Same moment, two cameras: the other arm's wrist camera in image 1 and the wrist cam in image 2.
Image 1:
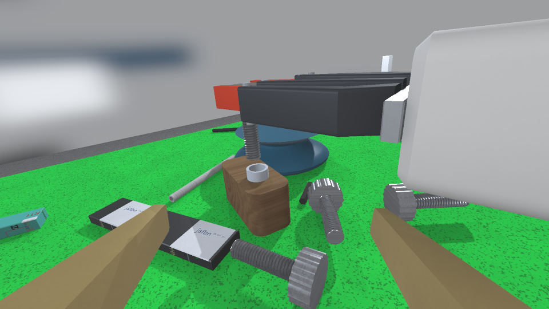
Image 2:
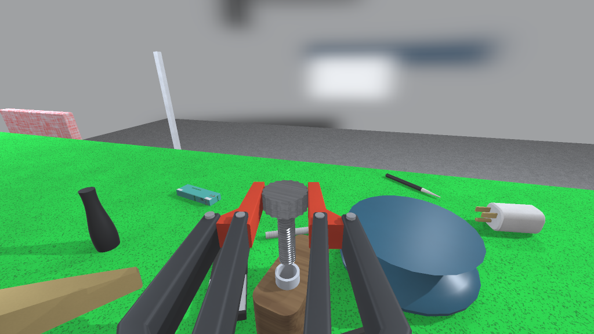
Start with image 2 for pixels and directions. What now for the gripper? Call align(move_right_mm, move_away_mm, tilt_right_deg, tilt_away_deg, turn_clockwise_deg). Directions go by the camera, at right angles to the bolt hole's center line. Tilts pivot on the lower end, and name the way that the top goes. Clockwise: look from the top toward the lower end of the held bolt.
align(-0.3, -2.8, 0, 0, 0)
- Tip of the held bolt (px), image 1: [253, 157]
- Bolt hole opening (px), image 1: [257, 167]
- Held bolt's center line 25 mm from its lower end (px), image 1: [250, 127]
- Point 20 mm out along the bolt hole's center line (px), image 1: [254, 144]
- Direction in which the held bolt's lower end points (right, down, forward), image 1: [0.07, 0.93, 0.37]
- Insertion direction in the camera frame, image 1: [0.07, 0.93, 0.37]
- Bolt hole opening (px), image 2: [287, 271]
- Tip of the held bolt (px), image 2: [287, 259]
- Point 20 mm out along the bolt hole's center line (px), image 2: [286, 249]
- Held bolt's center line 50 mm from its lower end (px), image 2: [285, 198]
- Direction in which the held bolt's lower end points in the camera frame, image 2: [0.01, 0.92, 0.39]
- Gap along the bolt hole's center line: 0.81 cm
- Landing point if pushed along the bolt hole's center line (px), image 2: [287, 268]
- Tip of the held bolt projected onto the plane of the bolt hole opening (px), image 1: [254, 167]
